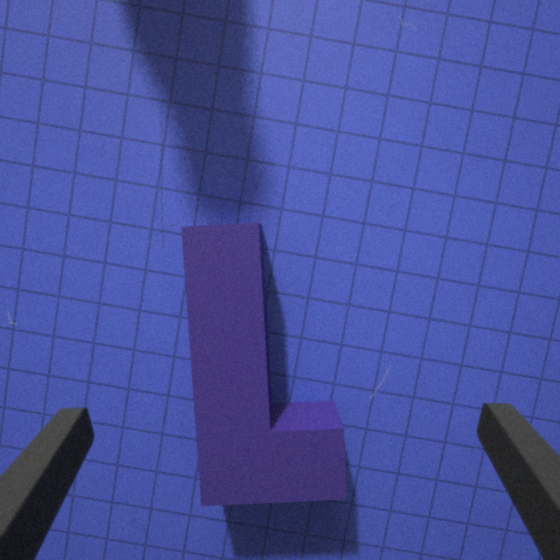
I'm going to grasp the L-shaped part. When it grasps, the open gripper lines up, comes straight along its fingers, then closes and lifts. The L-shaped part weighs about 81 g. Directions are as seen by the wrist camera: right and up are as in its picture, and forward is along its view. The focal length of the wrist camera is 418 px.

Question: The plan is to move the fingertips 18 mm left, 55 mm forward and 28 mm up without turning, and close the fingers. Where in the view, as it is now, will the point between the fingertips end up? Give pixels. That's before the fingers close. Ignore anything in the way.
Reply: (227, 278)

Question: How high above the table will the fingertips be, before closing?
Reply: 33 mm

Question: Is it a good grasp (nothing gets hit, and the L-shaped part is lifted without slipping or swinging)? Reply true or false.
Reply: false
